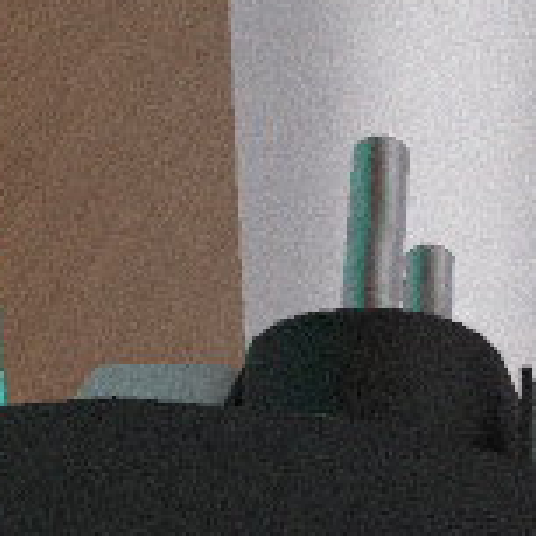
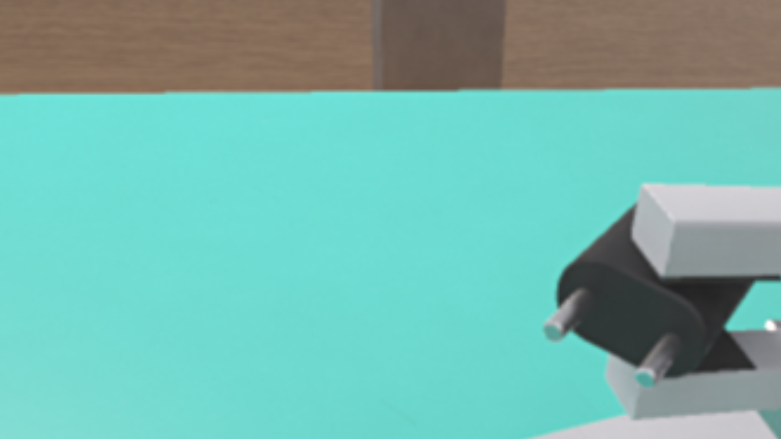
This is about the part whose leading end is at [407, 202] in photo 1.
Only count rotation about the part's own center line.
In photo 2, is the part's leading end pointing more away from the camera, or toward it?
toward

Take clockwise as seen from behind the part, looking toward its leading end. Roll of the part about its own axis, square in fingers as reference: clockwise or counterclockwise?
counterclockwise

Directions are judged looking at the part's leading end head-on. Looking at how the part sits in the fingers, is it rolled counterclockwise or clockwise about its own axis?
clockwise

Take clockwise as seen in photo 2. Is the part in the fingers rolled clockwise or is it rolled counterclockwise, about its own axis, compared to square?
clockwise

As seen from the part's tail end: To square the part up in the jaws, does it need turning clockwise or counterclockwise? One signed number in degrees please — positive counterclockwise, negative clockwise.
-8
